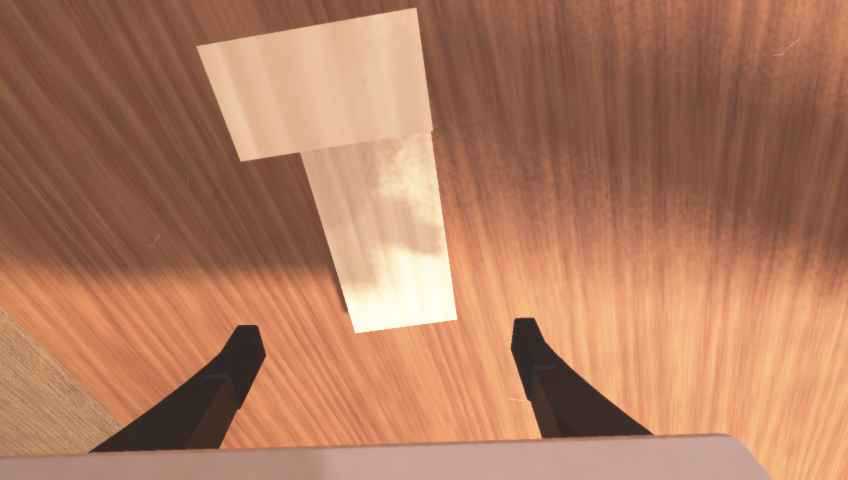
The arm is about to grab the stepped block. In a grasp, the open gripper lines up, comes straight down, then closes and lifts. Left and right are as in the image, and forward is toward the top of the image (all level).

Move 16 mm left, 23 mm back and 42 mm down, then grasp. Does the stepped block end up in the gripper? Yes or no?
No
